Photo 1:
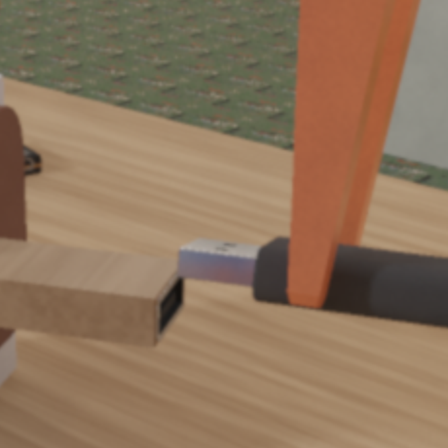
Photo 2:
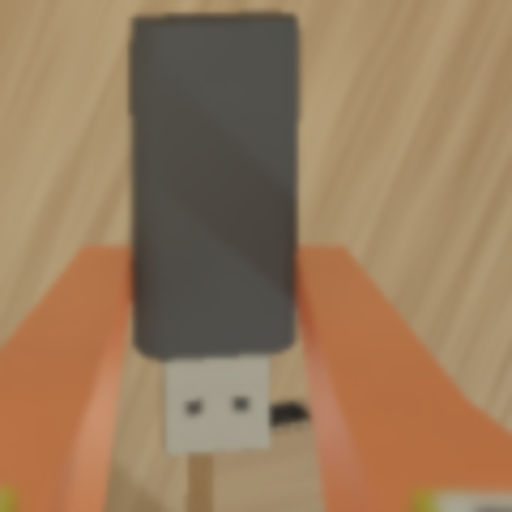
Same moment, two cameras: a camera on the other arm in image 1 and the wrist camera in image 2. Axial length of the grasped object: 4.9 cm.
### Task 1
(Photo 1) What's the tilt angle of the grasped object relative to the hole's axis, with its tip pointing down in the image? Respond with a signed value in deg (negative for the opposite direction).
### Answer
-1

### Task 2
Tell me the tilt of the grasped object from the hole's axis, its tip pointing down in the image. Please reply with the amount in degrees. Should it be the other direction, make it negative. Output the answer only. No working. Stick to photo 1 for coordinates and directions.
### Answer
-1

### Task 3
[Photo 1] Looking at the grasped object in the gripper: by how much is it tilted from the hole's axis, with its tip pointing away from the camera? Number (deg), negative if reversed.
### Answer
-1

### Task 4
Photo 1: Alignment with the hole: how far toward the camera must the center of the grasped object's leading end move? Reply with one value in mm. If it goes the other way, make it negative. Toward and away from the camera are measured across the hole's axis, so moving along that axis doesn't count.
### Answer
5

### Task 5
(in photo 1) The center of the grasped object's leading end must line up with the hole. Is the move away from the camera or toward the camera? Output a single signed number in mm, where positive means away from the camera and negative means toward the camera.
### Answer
-5

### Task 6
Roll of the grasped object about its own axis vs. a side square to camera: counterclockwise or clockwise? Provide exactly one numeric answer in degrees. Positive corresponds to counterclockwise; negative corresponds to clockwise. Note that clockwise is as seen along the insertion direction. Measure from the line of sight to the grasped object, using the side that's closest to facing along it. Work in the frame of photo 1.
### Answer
10

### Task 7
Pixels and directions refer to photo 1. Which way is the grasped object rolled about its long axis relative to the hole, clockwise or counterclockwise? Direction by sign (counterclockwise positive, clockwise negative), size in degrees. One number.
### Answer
-13

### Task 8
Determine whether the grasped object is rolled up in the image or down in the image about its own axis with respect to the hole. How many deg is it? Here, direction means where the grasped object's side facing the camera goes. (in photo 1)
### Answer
up, 13°

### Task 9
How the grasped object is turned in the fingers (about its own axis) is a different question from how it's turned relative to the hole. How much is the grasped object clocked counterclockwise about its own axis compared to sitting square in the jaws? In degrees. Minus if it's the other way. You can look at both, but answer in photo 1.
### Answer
11
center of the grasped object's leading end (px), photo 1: (187, 257)
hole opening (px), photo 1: (171, 303)
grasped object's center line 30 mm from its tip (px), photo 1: (386, 283)
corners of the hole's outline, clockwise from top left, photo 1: (183, 270), (183, 302), (158, 337), (158, 303)
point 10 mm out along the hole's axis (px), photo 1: (237, 311)
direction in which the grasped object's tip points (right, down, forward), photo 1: [-0.96, -0.15, 0.25]
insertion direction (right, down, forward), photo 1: [-0.96, -0.13, 0.26]
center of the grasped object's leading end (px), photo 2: (214, 443)
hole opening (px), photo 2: (258, 418)
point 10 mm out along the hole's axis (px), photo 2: (260, 340)
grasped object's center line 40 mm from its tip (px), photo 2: (214, 101)
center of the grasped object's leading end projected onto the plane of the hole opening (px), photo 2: (214, 445)
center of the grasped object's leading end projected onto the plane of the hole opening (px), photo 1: (186, 257)
